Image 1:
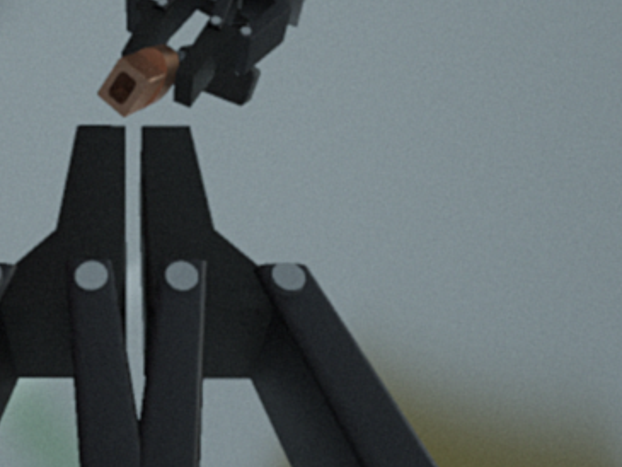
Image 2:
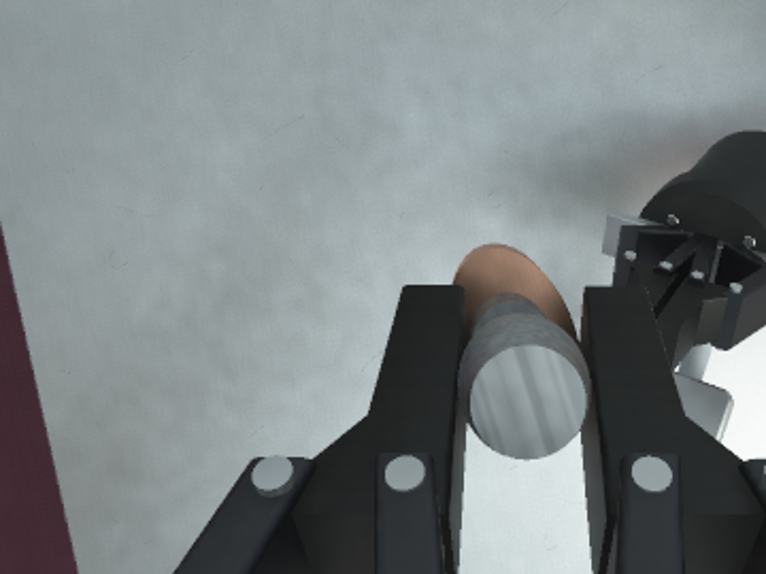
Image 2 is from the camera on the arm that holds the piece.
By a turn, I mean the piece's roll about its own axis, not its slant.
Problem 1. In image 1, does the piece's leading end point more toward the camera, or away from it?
toward
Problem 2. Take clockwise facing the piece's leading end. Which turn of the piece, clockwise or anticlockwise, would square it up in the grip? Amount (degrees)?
anticlockwise, 18°
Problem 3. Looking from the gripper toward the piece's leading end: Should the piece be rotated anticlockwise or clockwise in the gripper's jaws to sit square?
clockwise
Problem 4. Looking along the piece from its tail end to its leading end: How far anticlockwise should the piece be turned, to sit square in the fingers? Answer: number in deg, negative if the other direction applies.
-18
